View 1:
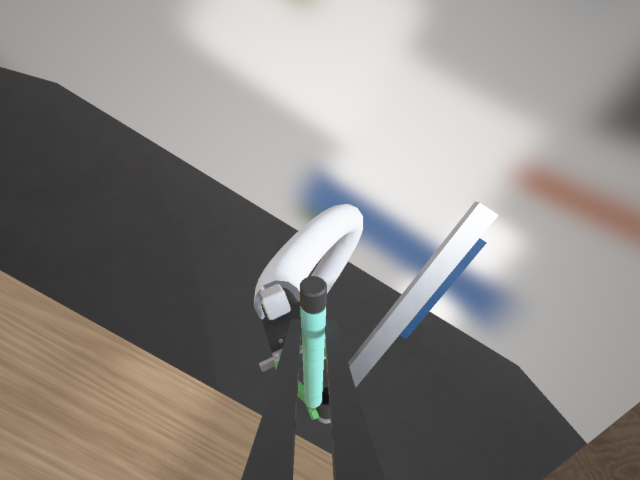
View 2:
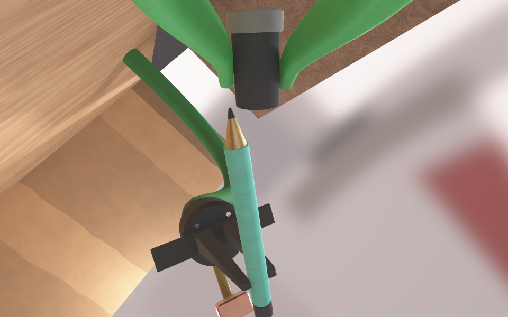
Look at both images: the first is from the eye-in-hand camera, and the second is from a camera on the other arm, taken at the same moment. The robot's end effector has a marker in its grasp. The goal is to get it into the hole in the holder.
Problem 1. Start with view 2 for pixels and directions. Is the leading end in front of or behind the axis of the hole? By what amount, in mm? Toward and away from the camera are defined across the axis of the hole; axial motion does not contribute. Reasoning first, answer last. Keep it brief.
View 2: leading end at [229, 107], hole at [257, 104]
View 1: leading end at [313, 409], hole at [325, 395]
Let g be the gap along the axis, d the offset away from view 2's camera, and s the offset to the right in view 2
s ≈ -13.3 mm
In view 2 it looks 1.3 mm out along the axis: 0.97 g - 0.25 d - 0.01 s = 1.3
In view 1 it looks -9.2 mm out along the axis: 0.31 g - 0.89 d + 0.32 s = -9.2
Solving: g = 2.9 mm, d = 6.6 mm
So: behind, 6.6 mm
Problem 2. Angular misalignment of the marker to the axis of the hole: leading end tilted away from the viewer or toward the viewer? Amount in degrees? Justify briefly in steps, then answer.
Leading end at [229, 107]
50 mm back along its center line: [244, 196]
If it were straight, that would be at [236, 194]
The difference has a component of 2.5 px toward the viewer
At about 1.0 px/mm, that's 2.5 / 1.0 = 2.5 mm
Its rear end leans asin(2.5 / 50) = 3° that way, so its leading end points away from the viewer
So: away, 3°
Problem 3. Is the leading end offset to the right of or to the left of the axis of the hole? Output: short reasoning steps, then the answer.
Leading end at [229, 107], hole at [257, 104]
Gap along the axis ≈ 2.8 mm
Pushed straight in, it lands at [229, 102]
Its miss has a component of 28.3 px to the left
Scale that way ≈ 2.13 px/mm
Offset = 28.3 / 2.13 = 13.3 mm
So: left
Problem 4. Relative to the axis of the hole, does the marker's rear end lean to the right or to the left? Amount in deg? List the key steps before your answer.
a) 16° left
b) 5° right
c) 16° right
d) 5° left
Leading end at [229, 107]
50 mm back along its center line: [244, 196]
If it were straight, that would be at [236, 194]
The difference has a component of 7.4 px to the right
At about 1.78 px/mm, that's 7.4 / 1.78 = 4.2 mm
Its rear end leans asin(4.2 / 50) = 5° that way, so its leading end points to the left
So: b
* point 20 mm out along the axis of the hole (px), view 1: [324, 386]
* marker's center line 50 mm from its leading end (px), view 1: [313, 379]
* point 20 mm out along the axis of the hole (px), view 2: [259, 144]
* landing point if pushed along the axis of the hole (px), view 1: [313, 410]
